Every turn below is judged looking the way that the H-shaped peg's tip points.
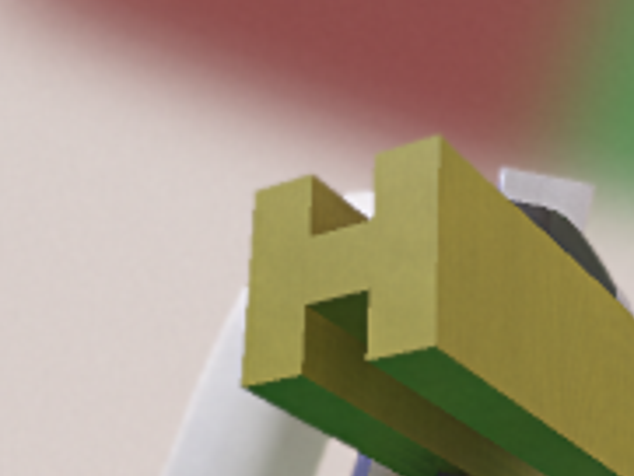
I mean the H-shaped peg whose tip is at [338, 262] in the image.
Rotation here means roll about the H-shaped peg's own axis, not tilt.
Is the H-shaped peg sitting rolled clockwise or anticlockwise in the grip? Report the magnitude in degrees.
15° clockwise
